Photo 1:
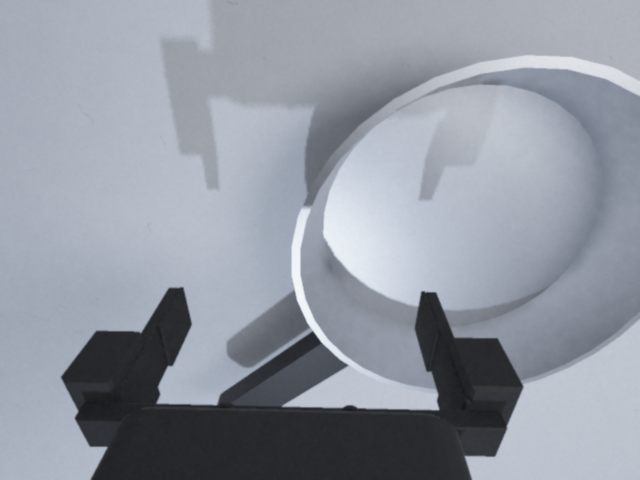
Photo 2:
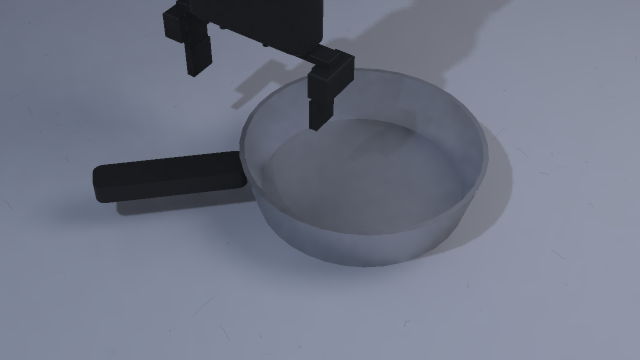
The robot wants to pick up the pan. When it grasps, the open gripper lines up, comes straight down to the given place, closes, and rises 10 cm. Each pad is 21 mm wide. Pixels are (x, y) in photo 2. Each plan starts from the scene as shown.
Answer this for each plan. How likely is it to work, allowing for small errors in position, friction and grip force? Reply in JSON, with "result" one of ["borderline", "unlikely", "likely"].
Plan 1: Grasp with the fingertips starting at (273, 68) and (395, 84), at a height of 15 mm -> {"result": "unlikely"}
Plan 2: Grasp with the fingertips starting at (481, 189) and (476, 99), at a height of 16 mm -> {"result": "unlikely"}
